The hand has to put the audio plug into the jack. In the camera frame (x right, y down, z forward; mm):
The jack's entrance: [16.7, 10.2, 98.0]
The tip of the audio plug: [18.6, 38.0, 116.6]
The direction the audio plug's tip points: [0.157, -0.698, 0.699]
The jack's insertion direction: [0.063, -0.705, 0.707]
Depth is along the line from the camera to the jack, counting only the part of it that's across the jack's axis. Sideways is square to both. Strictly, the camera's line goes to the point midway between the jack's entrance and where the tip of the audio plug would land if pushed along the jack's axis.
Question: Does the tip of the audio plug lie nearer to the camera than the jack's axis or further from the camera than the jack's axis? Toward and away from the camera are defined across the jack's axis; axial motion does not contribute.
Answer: further
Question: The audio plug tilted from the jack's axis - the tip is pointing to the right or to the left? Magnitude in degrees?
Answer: right, 5°
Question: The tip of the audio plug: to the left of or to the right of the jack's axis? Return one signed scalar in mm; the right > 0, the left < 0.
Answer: -3
